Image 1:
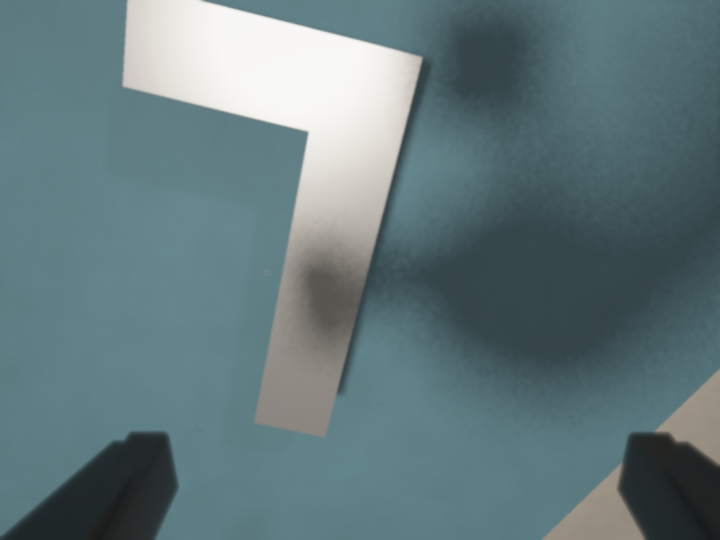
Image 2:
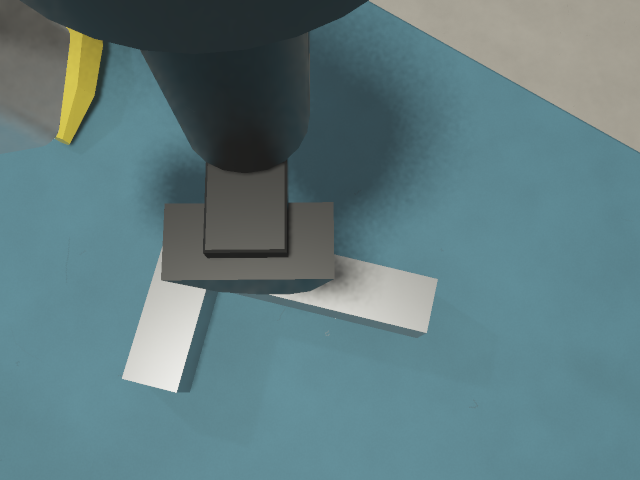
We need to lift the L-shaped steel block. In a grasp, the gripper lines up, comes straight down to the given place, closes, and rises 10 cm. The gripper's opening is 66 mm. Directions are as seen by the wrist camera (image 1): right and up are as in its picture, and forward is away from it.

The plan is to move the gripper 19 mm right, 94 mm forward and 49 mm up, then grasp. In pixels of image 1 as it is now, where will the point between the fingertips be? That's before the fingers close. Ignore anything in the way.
(433, 206)

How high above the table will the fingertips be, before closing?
12 mm

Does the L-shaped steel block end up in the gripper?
No.
